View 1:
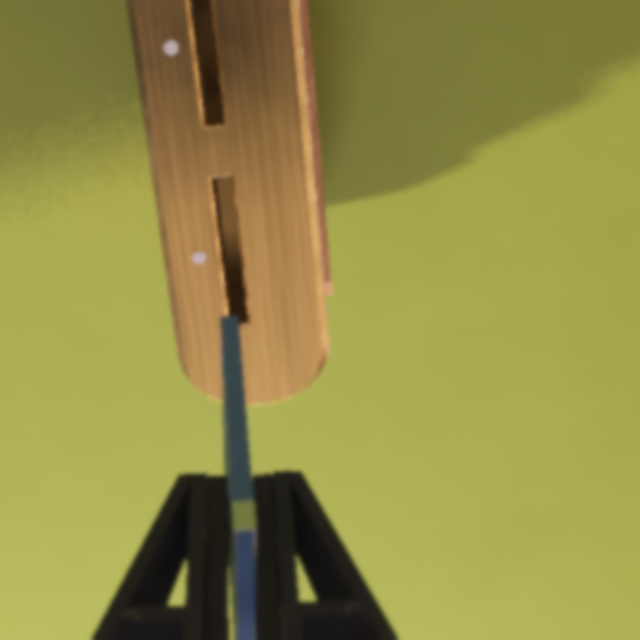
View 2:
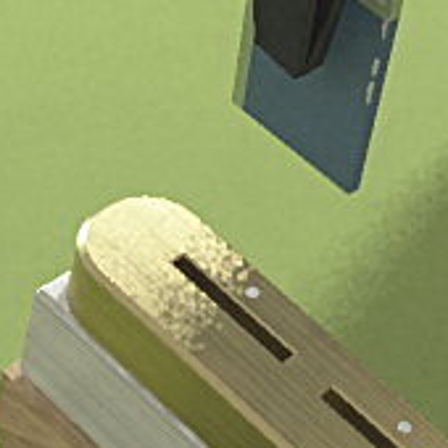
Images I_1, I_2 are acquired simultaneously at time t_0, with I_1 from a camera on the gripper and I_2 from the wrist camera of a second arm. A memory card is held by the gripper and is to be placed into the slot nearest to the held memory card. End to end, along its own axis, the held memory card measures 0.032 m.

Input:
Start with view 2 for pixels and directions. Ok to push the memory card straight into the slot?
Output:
Not yet. Tilt the memory card's rear end 7° right, pivoting on its leading end. Turn it 5° counterclockwise, as seen from its rear end. Then guide it straight in.
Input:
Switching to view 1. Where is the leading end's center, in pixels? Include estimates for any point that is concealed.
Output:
(230, 393)
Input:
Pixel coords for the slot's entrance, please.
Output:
(230, 253)
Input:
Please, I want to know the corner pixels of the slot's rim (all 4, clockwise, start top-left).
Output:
(211, 179), (231, 177), (248, 324), (229, 326)
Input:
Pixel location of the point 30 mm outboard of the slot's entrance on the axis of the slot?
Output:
(231, 368)
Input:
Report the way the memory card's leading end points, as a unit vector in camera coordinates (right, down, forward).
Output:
[-0.08, -0.49, 0.87]
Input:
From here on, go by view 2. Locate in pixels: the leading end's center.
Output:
(293, 145)
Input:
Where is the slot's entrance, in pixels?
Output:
(232, 306)
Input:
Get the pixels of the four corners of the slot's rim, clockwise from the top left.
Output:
(171, 261), (184, 253), (295, 352), (282, 361)
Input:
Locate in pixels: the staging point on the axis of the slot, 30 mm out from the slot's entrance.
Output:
(280, 174)
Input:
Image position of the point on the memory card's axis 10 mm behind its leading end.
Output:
(304, 88)
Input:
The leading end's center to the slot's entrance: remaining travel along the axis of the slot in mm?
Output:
36 mm
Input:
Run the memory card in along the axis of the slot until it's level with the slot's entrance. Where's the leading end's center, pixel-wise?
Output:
(234, 308)
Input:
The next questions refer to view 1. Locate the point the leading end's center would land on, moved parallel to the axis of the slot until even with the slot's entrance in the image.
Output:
(229, 251)
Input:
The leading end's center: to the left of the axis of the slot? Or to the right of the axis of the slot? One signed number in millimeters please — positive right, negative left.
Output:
0
